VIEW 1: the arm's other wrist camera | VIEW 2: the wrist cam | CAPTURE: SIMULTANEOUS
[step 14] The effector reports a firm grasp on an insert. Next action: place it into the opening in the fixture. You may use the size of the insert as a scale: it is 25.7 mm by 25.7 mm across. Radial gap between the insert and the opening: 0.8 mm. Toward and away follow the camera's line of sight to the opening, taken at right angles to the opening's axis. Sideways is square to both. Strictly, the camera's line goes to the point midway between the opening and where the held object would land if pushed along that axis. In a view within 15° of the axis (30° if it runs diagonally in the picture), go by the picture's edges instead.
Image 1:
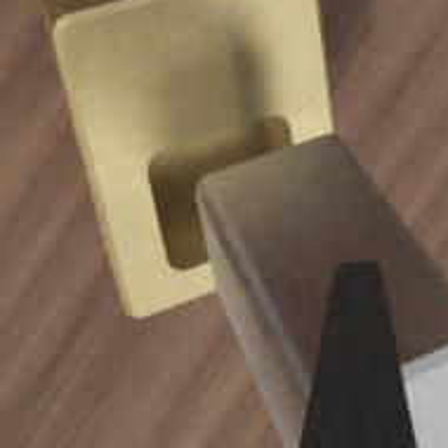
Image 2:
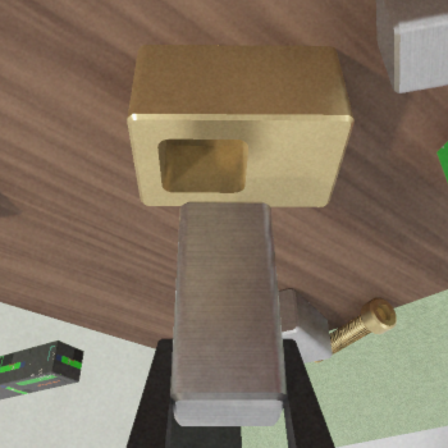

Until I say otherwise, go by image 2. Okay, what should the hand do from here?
Shift the insert 7 mm left and 4 mm towards the camera. Then slide it straight in.
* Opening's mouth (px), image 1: (228, 193)
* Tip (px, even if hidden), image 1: (277, 212)
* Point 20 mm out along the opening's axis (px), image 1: (263, 260)
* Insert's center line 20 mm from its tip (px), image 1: (321, 288)
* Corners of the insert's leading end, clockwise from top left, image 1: (198, 179), (332, 133), (347, 241), (222, 289)
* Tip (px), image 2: (224, 223)
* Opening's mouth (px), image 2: (203, 167)
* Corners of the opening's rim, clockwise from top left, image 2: (156, 138), (249, 139), (244, 193), (162, 192)
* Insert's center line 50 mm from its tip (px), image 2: (227, 409)
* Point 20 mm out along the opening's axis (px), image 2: (202, 222)
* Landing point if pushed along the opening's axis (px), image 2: (224, 176)
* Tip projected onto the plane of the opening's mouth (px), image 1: (245, 157)
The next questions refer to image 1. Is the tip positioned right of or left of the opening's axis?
Right
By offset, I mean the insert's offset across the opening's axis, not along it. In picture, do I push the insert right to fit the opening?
No
